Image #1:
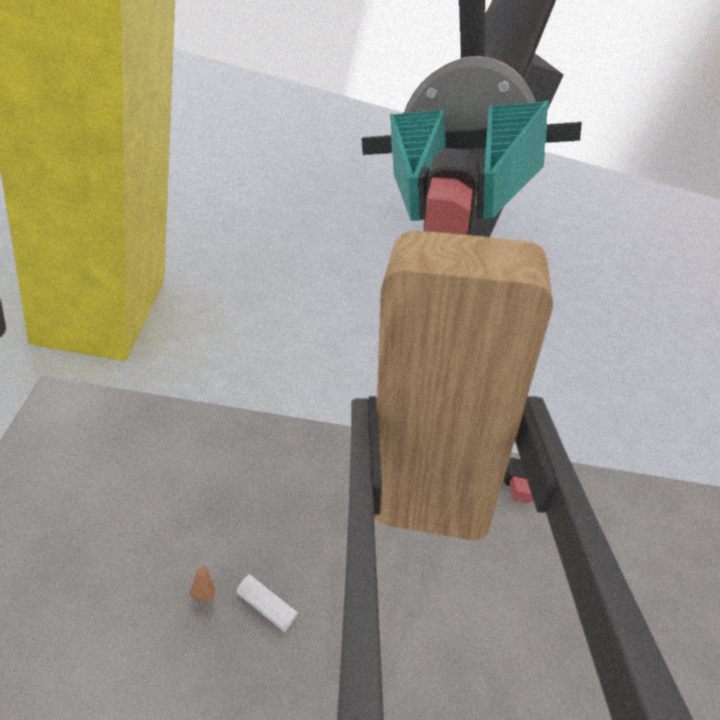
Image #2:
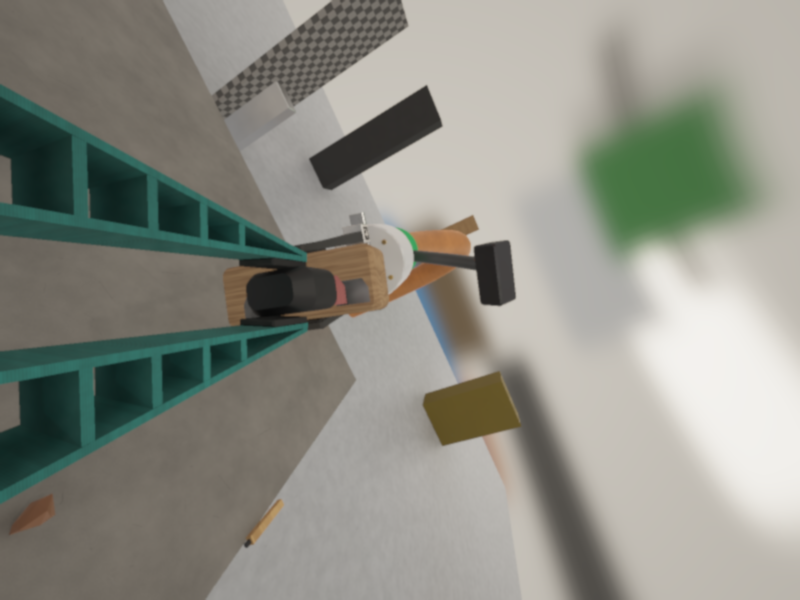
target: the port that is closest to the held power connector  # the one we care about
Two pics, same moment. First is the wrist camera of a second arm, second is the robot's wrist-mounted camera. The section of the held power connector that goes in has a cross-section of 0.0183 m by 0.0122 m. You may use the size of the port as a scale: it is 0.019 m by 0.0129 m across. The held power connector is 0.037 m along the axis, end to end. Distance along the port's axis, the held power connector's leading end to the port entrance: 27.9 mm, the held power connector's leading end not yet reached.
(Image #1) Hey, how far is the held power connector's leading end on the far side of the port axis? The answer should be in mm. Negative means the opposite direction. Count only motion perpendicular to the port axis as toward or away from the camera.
0

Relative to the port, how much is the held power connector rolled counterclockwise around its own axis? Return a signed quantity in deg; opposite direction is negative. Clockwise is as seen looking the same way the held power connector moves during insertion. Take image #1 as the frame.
0
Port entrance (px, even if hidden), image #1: (437, 279)
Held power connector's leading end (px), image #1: (445, 230)
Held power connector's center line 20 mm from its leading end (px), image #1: (450, 201)
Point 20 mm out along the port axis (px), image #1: (443, 241)
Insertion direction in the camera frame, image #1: [-0.19, 0.64, -0.75]
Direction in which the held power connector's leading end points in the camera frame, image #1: [-0.20, 0.63, -0.75]
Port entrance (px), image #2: (351, 291)
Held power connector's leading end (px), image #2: (325, 291)
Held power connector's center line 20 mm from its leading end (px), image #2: (299, 291)
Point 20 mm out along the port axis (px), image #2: (334, 292)
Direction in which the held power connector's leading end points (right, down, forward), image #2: [0.23, -0.03, 0.97]
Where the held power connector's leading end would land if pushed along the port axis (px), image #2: (350, 291)
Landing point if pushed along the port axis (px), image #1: (437, 280)
